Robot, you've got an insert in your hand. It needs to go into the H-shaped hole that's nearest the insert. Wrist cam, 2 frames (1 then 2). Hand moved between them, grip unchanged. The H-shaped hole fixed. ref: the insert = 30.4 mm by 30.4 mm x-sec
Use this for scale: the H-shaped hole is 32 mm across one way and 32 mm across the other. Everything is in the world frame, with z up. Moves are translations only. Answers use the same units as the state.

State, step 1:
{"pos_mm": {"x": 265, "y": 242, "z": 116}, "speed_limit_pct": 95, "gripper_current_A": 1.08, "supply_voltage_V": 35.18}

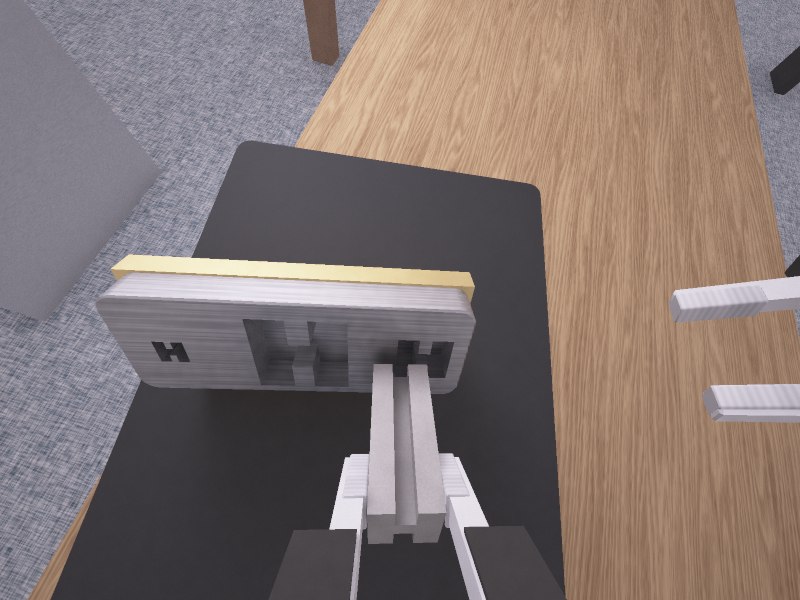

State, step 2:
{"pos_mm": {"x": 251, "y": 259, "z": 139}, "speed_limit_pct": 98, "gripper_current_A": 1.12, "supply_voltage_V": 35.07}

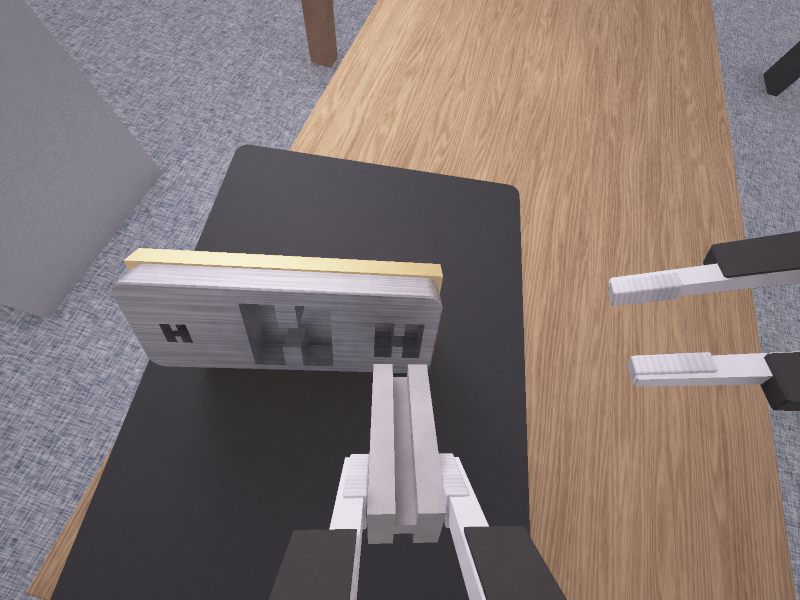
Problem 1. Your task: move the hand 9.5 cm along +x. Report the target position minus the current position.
{"x": 95, "y": 0, "z": 0}

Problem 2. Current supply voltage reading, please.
35.07 V
